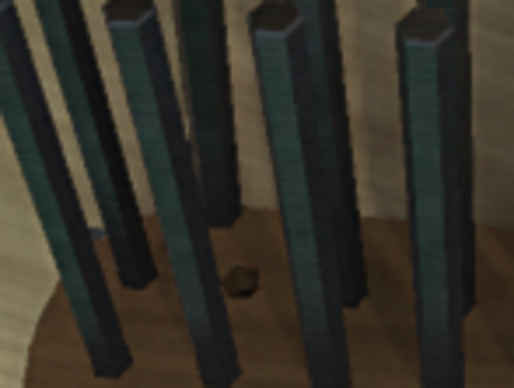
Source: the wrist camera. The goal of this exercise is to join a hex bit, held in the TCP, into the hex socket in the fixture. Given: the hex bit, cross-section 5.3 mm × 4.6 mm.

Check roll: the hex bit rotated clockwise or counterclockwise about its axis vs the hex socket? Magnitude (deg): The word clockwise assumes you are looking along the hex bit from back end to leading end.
Counterclockwise, 5°

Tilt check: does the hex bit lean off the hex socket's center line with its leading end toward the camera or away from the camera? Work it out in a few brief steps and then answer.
If it were straight, the hex bit would be seen about 38° from end-on
It's seen about 33° from end-on
Its back end leans 38 - 33 = 5° toward the camera, so its leading end points away from the camera
Final answer: Away

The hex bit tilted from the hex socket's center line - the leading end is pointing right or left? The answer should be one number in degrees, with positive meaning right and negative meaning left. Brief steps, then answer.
Leading end at (220, 213)
30 mm back along its center line: (203, 56)
If it were straight, that would be at (183, 40)
The difference has a component of 16.8 px right
At about 9.75 px/mm, that's 16.8 / 9.75 = 1.7 mm
Its back end leans asin(1.7 / 30) = 3° that way, so its leading end points left
Final answer: -3
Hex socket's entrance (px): (241, 282)
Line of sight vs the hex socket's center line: 35°
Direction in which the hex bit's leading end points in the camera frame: [-0.04, 0.64, 0.77]
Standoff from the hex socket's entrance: 14.3 mm
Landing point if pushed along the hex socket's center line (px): (235, 281)
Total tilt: 6°
